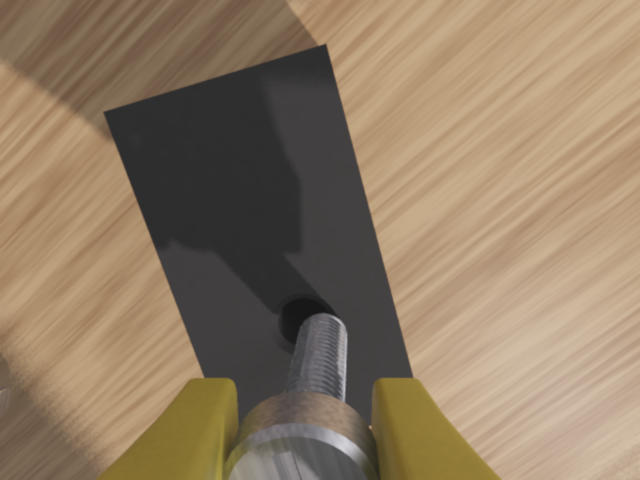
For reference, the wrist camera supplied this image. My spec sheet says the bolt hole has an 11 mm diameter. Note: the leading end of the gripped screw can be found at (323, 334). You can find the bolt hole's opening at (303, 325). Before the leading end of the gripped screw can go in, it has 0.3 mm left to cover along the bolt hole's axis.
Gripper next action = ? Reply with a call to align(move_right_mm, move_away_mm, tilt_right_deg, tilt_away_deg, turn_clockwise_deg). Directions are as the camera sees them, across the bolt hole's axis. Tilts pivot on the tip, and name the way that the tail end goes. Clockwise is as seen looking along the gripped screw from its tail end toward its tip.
align(-4.1, -1.4, 2, 1, 0)
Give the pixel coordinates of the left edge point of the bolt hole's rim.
(277, 323)
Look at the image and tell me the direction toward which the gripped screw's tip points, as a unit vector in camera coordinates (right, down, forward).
[0.07, -0.24, 0.97]
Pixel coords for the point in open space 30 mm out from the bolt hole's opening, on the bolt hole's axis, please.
(290, 414)
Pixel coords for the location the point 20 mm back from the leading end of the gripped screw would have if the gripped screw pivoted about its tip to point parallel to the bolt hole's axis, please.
(319, 388)
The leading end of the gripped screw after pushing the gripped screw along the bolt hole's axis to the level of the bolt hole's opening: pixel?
(323, 334)
